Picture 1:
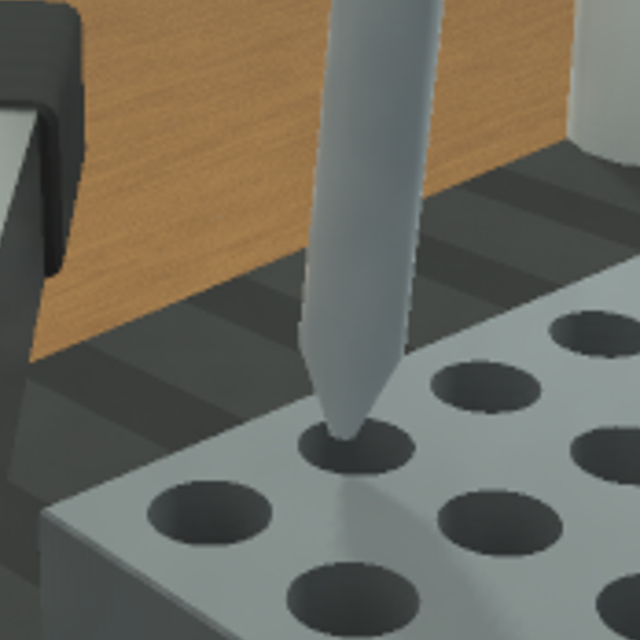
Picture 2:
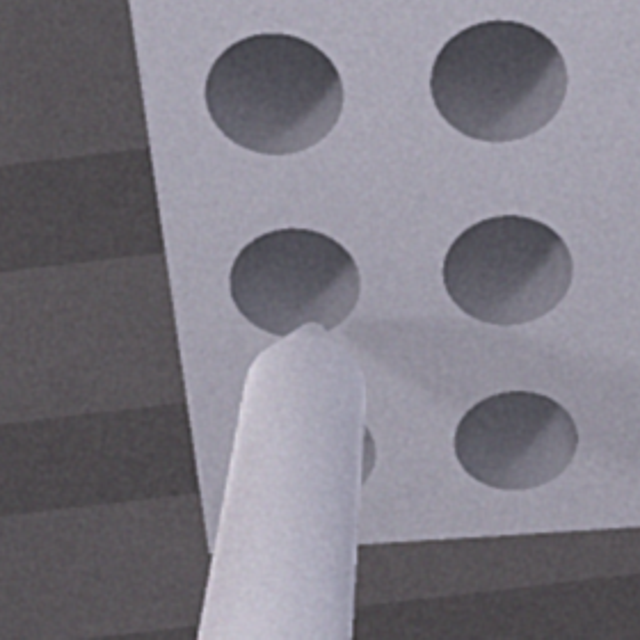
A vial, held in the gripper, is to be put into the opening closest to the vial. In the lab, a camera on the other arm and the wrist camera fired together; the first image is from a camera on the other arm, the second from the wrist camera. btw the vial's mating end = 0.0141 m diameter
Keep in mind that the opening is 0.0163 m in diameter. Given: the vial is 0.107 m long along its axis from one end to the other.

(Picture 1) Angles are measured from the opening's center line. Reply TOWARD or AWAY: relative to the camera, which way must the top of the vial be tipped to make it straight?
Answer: TOWARD
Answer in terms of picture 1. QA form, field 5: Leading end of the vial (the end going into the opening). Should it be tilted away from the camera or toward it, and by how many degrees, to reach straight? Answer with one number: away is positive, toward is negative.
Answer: 4°
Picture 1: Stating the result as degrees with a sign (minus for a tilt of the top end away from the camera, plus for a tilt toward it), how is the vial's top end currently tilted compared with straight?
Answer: -4°
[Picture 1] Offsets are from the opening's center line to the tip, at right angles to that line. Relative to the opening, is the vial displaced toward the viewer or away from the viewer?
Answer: Toward the viewer
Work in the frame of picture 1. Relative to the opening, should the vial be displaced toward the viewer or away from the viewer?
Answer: Away from the viewer
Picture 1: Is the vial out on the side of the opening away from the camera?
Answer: No
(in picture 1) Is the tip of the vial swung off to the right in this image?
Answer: No.
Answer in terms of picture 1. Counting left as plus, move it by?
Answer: -1.9 mm
